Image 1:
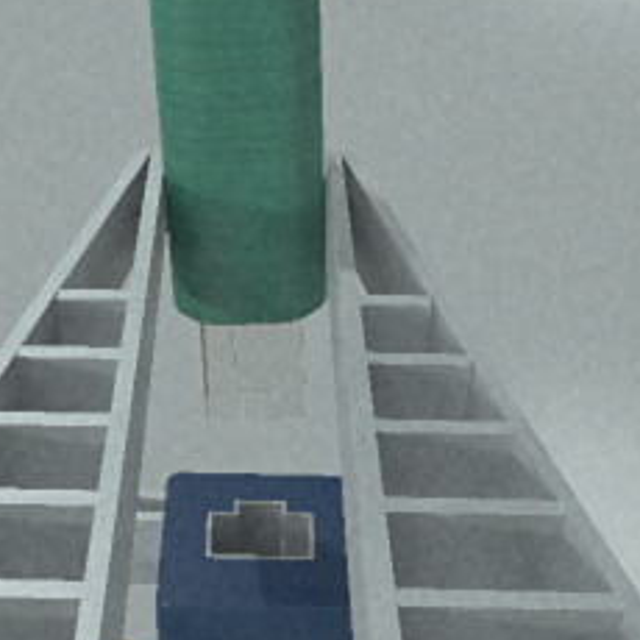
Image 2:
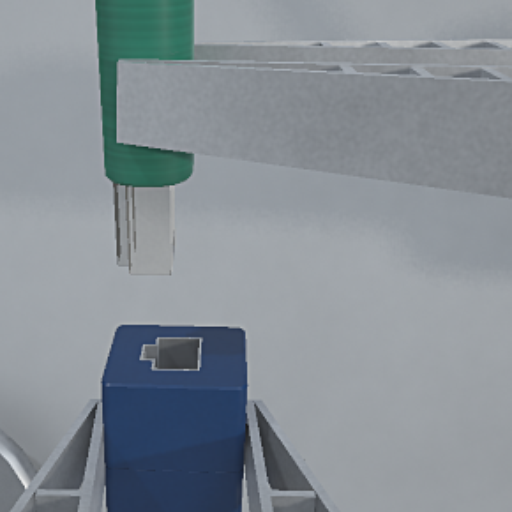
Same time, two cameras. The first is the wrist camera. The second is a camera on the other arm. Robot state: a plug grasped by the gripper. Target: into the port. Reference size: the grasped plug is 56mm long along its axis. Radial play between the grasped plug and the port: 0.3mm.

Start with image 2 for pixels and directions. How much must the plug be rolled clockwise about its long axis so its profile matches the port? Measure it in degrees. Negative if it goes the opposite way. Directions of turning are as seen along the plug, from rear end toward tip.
0

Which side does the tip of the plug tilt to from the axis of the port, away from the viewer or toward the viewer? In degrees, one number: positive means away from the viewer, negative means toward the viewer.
3

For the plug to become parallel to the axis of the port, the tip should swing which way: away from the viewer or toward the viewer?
Toward

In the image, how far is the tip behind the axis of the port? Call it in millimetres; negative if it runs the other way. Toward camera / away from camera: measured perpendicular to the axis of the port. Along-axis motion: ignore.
-0.6
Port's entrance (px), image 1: (260, 535)
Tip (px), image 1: (256, 403)
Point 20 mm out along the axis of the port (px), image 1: (263, 401)
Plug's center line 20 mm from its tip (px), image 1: (248, 257)
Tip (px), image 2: (153, 261)
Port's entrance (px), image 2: (177, 353)
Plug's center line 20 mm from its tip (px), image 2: (149, 136)
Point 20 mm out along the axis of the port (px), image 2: (178, 240)
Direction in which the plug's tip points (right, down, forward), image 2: [0.01, 0.85, 0.52]
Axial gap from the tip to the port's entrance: 16.8 mm
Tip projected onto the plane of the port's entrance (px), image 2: (154, 354)
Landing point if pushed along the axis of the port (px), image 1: (253, 512)

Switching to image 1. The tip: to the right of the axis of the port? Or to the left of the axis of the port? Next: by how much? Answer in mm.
0.9 mm left

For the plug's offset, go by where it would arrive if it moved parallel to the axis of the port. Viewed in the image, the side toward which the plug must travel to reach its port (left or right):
Right

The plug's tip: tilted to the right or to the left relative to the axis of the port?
Right
